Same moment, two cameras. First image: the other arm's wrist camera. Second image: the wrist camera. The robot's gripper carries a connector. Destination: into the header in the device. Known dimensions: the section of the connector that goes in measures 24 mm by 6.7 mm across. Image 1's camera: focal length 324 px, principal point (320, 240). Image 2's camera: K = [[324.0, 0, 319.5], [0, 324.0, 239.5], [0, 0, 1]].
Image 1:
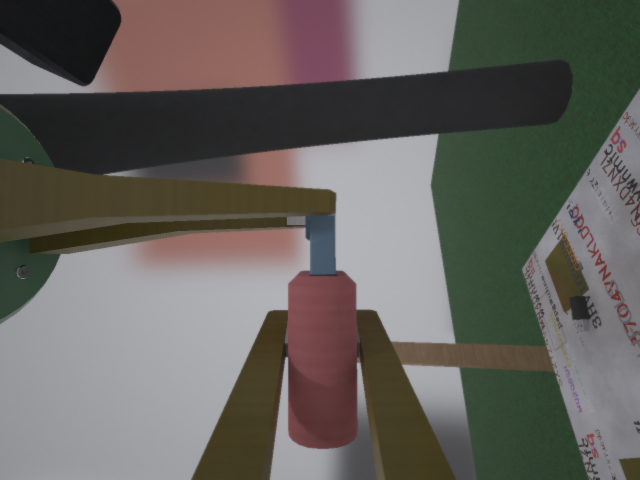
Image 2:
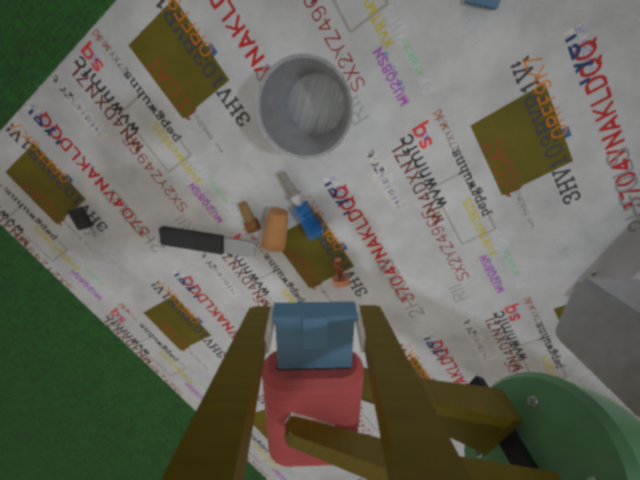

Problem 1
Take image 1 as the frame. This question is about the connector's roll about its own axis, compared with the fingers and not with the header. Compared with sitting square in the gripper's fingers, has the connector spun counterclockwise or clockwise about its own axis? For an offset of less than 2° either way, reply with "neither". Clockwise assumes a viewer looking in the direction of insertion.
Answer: neither
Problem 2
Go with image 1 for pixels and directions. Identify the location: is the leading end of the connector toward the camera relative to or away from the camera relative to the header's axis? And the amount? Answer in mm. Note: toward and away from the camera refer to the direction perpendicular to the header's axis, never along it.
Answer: toward, 0.2 mm
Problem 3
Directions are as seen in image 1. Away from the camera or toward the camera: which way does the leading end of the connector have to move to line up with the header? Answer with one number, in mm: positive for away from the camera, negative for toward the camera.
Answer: 0.2
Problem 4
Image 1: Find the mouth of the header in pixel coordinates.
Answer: (323, 272)
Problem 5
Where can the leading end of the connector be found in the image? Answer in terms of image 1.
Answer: (322, 272)
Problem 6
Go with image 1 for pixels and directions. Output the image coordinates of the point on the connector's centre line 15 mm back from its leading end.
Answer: (322, 221)
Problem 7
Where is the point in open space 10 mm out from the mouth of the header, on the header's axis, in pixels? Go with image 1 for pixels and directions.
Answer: (322, 238)
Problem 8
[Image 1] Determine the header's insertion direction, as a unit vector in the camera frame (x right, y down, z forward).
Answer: [0.01, 1.00, -0.04]
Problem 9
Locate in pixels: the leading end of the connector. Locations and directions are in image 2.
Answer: (314, 361)
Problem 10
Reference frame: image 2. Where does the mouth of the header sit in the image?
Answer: (313, 361)
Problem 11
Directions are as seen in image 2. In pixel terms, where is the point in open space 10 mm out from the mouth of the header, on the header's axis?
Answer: (314, 337)
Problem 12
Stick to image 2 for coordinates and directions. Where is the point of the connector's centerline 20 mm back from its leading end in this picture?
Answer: (314, 312)
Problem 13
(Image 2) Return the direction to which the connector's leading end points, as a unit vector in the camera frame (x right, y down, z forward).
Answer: [-0.01, 0.91, 0.42]
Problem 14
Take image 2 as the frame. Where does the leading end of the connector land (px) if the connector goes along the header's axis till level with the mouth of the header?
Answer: (314, 361)
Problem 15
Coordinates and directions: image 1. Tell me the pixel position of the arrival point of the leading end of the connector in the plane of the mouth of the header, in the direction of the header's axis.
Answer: (322, 272)
